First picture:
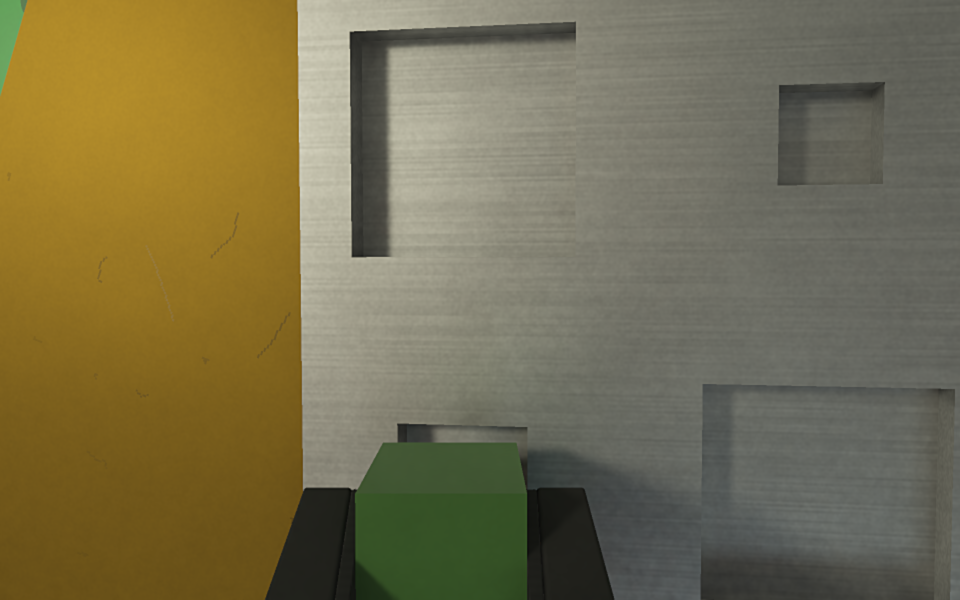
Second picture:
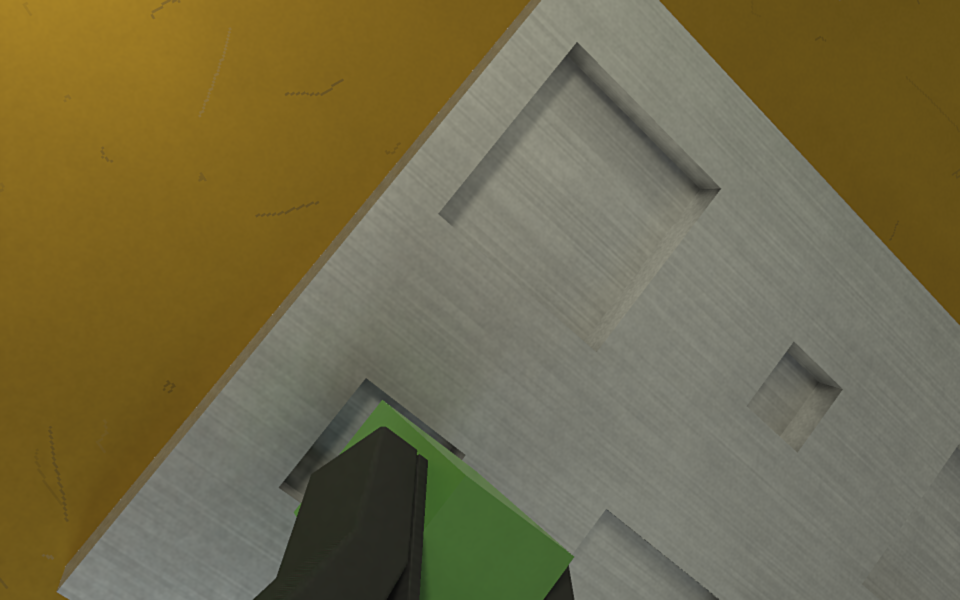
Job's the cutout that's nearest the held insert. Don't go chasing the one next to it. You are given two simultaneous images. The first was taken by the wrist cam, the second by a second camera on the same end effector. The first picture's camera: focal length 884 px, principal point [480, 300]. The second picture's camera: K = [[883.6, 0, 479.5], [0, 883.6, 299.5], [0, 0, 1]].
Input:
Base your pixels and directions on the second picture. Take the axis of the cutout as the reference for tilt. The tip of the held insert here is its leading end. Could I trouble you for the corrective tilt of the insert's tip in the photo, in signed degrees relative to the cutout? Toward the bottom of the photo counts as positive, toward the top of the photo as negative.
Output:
+5°
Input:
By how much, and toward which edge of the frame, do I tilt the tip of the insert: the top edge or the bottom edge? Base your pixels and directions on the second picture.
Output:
5° toward the bottom edge
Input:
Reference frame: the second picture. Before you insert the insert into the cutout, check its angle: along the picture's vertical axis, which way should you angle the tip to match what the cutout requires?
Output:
Down
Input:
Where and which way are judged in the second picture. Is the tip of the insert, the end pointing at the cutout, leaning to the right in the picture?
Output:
No
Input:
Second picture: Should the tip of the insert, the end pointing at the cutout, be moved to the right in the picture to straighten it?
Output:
Yes
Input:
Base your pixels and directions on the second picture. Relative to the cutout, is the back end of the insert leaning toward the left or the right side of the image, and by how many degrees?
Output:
Toward the right side, 7 degrees
